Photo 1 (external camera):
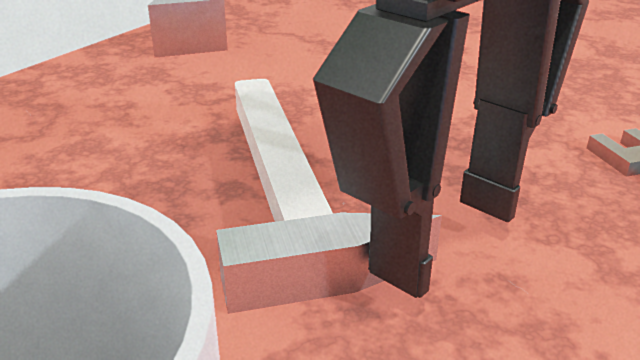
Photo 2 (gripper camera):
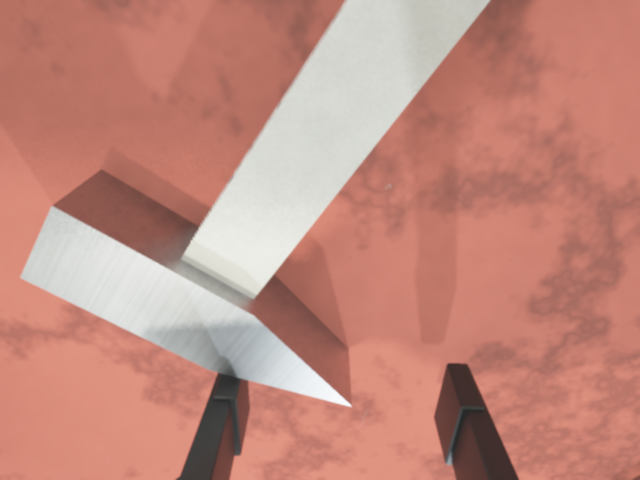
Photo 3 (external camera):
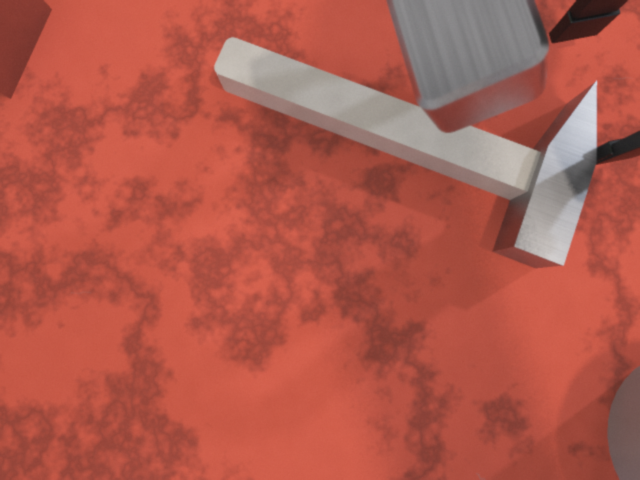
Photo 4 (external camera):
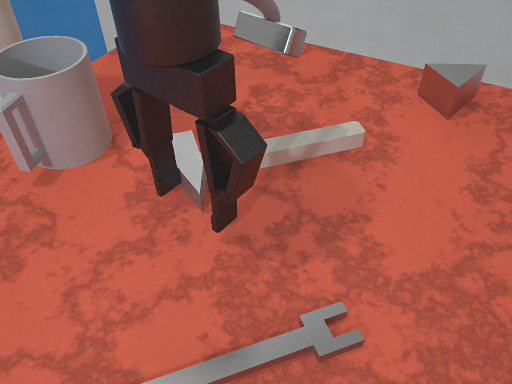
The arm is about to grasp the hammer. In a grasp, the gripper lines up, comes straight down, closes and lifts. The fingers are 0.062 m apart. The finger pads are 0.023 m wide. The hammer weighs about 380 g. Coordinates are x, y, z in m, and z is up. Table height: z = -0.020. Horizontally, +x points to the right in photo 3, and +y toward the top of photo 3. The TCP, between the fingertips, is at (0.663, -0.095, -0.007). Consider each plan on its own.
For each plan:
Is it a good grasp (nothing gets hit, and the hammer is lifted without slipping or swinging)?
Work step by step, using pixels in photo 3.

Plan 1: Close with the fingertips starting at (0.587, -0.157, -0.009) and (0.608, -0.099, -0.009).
Open fingertips: (451, 208) and (485, 100)
Their height above the table: 0.011 m
Way in: clear.
The fingers overlap it by 0.007 m from their tips.
Width at the pads: 0.022 m
Once gripped, the pads press on it head-on.
Weight: about 380 g
Center of mass: (528, 181), 0.033 m horizontally from the middle of where it's gripped
The pads can hold that.
Answer: Yes

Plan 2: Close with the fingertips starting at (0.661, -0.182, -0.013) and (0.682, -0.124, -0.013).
Open fingertips: (594, 257) and (623, 149)
Their height above the table: 0.007 m
Way in: clear.
Between the pads: nothing. They close 0.010 m to the side of it.
Answer: No

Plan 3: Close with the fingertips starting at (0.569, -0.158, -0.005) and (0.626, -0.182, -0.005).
Open fingertips: (417, 209) and (534, 256)
Their height above the table: 0.015 m
Way in: a finger hits the hammer at (565, 236).
Answer: No

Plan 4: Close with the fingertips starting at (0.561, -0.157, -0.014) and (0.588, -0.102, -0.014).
Open fingertips: (398, 211) and (446, 110)
Their height above the table: 0.006 m
Way in: clear.
The fingers overlap it by 0.012 m from their tips.
Width at the pads: 0.026 m
Once gripped, the pads press on it head-on.
Weight: about 380 g
Center of mass: (528, 181), 0.053 m horizontally from the middle of where it's gripped
The pads can hold that.
Answer: Yes

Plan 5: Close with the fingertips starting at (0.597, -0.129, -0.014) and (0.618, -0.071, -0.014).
Open fingertips: (464, 159) and (497, 57)
Their height above the table: 0.006 m
Way in: a finger hits the hammer at (449, 145).
Answer: No

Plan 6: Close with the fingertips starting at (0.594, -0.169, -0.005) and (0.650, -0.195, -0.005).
Open fingertips: (469, 230) and (586, 282)
Their height above the table: 0.015 m
Way in: clear.
The fingers overlap it by 0.009 m from their tips.
Width at the pads: 0.024 m
Once gripped, the pads press on it head-on.
Weight: about 380 g
Center of mass: (528, 181), 0.036 m horizontally from the middle of where it's gripped
The pads can hold that.
Answer: Yes

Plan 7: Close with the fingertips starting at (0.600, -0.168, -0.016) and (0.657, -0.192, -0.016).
Open fingertips: (472, 232) and (584, 277)
Their height above the table: 0.004 m
Way in: clear.
The fingers overlap it by 0.020 m from their tips.
Width at the pads: 0.024 m
Once gripped, the pads press on it head-on.
Weight: about 380 g
Center of mass: (528, 181), 0.035 m horizontally from the middle of where it's gripped
The pads can hold that.
Answer: Yes

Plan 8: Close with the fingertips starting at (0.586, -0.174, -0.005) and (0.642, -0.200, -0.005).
Open fingertips: (452, 240) and (570, 293)
Their height above the table: 0.015 m
Way in: clear.
The fingers overlap it by 0.009 m from their tips.
Width at the pads: 0.024 m
Once gripped, the pads press on it head-on.
Weight: about 380 g
Center of mass: (528, 181), 0.039 m horizontally from the middle of where it's gripped
The pads can hold that.
Answer: Yes
